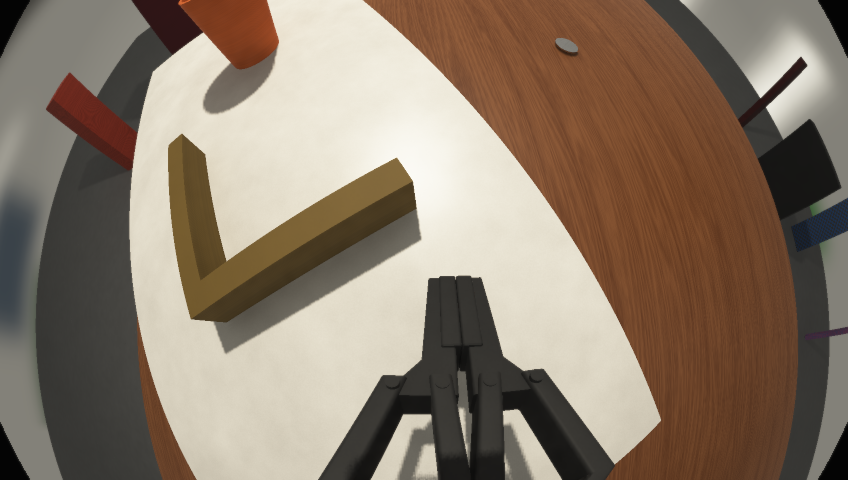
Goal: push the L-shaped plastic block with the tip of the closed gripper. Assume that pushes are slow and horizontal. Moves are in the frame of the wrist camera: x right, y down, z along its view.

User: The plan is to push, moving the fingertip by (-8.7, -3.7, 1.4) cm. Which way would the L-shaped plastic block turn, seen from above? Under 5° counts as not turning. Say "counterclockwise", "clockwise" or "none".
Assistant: counterclockwise

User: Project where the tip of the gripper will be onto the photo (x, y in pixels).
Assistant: (288, 213)

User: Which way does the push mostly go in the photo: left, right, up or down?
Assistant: left
